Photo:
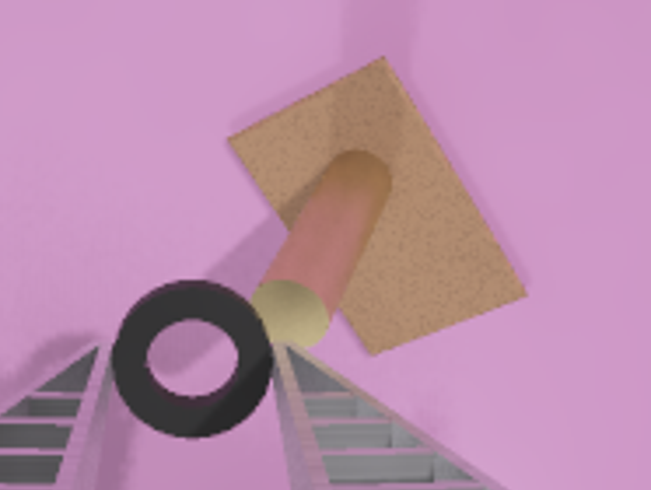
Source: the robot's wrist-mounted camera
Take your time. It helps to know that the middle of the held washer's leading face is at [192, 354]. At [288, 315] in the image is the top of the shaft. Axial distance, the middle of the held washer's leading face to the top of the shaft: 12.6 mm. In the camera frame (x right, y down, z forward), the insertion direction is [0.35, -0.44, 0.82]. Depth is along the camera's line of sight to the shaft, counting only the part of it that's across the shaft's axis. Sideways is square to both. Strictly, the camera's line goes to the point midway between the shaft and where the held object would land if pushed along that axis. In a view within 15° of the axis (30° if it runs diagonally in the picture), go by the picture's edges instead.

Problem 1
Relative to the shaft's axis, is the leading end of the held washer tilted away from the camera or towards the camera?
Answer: Away
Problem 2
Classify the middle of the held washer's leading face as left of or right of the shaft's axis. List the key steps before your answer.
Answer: Leading end at [192, 354], shaft at [288, 315]
Gap along the axis ≈ 12.6 mm
Pushed straight on, it lands at [221, 307]
Its miss has a component of 61.5 px left
Scale that way ≈ 6.61 px/mm
Offset = 61.5 / 6.61 = 9.3 mm
Final answer: Left
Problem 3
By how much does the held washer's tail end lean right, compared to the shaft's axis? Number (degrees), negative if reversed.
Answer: +11
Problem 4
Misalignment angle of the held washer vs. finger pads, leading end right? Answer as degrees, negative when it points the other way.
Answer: 0
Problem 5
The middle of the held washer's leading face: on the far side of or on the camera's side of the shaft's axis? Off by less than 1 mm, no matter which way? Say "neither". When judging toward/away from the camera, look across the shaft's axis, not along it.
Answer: Far side
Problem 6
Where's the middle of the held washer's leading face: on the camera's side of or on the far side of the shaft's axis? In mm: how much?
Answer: Far side, 5.1 mm
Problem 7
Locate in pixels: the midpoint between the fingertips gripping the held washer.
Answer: [192, 357]
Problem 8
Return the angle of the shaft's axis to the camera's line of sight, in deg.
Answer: 38 degrees
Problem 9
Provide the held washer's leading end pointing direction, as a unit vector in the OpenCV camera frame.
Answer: [0.00, -0.16, 0.99]
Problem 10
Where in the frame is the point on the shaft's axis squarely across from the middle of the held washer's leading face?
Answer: [262, 363]
